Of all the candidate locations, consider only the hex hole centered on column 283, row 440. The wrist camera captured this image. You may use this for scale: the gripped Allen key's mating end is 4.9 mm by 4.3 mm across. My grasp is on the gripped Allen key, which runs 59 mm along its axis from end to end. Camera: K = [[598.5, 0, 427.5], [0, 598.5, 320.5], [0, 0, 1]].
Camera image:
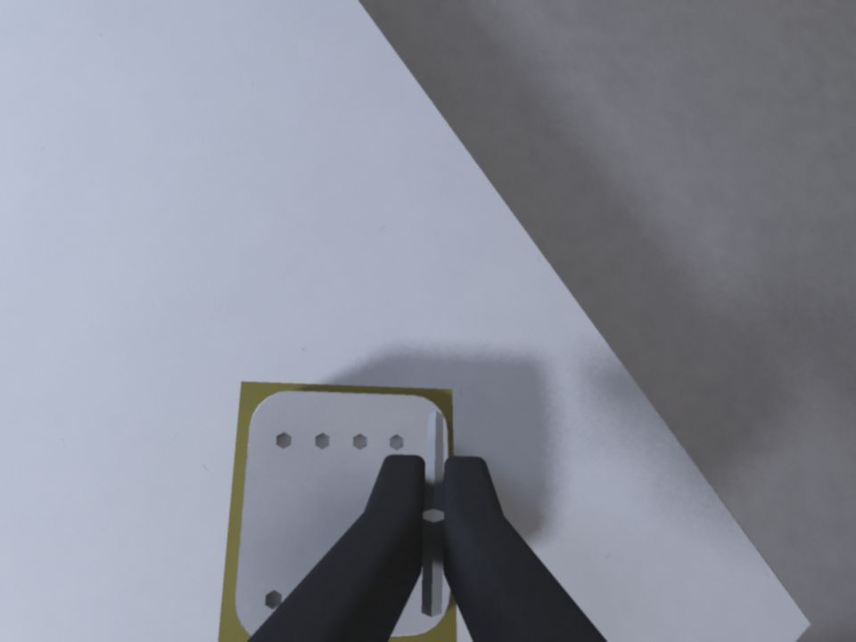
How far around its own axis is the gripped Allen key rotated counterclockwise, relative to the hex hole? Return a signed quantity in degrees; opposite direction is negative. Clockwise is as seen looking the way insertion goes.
2
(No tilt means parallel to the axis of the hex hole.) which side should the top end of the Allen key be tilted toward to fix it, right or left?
right
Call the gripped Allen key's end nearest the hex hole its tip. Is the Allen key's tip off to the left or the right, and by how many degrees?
The right, 12°
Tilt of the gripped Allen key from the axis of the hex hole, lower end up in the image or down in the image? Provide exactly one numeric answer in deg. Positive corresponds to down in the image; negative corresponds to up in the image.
-31
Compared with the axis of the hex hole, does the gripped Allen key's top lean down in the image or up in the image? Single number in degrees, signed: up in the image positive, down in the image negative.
-31
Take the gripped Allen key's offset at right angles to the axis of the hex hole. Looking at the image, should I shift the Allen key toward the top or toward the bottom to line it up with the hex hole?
Shift it toward the bottom of the image.
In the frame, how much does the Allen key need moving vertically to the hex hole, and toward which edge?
4 mm, toward the bottom edge
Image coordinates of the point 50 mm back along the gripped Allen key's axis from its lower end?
(433, 510)
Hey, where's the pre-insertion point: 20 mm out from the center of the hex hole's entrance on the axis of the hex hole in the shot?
(283, 432)
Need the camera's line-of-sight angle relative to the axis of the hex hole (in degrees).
6°
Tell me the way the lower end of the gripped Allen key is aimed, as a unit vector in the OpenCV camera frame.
[0.02, -0.23, 0.97]
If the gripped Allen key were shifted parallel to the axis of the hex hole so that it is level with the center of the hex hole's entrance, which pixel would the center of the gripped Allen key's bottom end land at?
(416, 430)
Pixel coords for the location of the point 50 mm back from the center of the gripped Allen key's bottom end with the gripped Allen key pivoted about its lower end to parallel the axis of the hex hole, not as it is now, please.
(488, 385)
